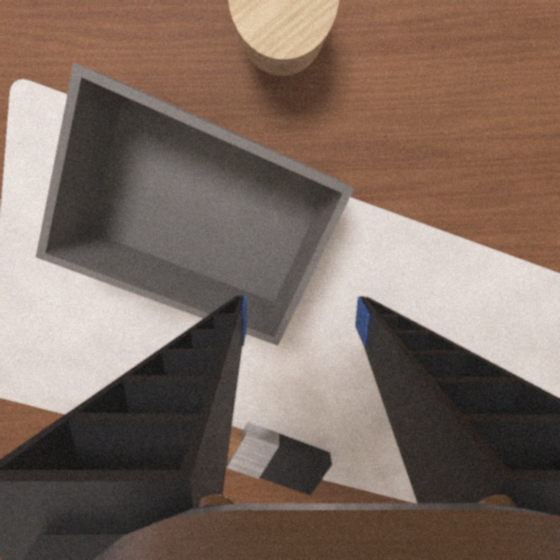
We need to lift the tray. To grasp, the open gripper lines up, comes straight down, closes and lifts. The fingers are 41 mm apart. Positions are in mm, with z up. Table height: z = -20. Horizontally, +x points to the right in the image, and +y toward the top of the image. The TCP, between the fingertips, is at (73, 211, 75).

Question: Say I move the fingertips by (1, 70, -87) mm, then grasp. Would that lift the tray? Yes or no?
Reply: No
